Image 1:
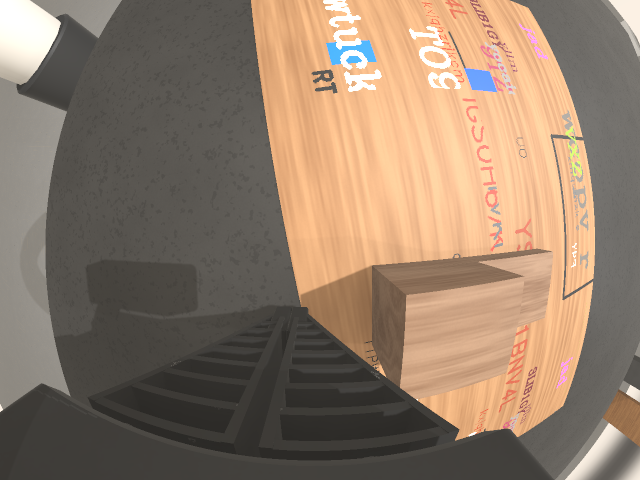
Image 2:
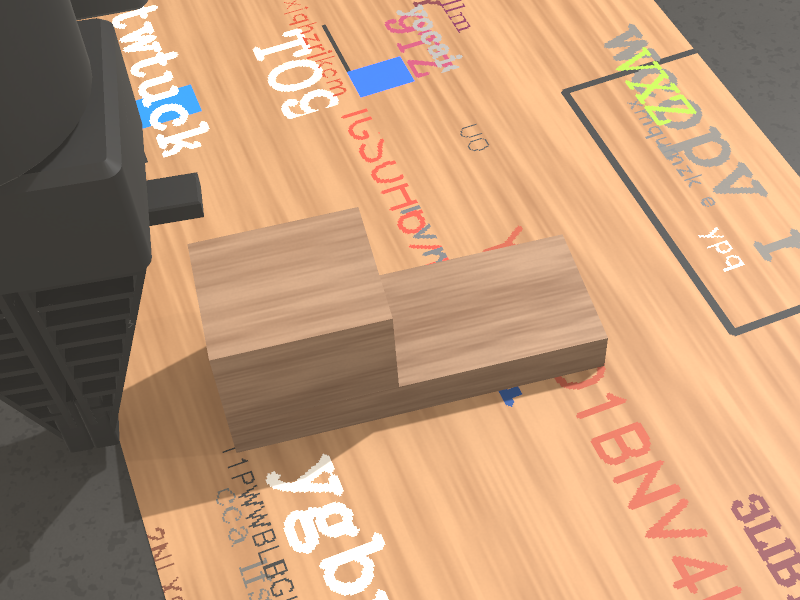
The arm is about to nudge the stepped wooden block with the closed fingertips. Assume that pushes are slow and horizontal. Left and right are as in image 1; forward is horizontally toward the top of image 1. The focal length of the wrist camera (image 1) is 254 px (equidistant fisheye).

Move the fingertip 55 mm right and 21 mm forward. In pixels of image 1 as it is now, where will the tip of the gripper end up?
(407, 281)

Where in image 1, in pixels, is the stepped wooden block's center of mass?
(464, 309)

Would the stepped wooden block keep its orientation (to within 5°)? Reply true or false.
false

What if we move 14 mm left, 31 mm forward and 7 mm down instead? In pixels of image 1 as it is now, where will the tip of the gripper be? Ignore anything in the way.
(262, 259)

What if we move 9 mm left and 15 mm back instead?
(276, 352)
